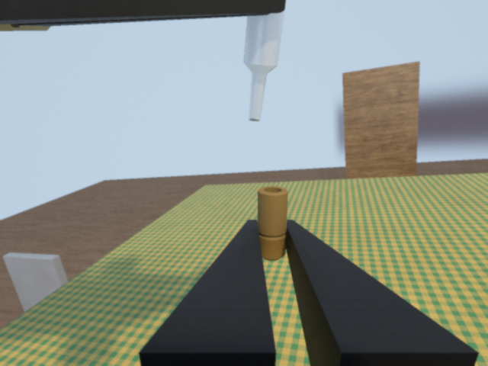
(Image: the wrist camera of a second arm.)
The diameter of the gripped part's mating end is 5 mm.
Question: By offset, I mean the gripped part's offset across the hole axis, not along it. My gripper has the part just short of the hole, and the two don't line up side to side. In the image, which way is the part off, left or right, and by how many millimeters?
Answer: Left, 7.4 mm
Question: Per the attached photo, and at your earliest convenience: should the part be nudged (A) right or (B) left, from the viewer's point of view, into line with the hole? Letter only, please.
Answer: A
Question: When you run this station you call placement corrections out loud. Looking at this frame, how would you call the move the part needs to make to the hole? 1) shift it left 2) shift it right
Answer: 2
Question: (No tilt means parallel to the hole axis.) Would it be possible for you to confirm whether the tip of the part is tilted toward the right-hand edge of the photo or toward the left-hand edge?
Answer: It is tilted toward the left-hand edge.
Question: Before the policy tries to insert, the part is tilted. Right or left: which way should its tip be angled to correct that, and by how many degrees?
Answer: Right, 6 degrees
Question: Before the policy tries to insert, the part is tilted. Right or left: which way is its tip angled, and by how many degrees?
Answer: Left, 6 degrees
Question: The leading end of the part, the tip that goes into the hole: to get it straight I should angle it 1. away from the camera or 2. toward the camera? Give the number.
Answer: 2
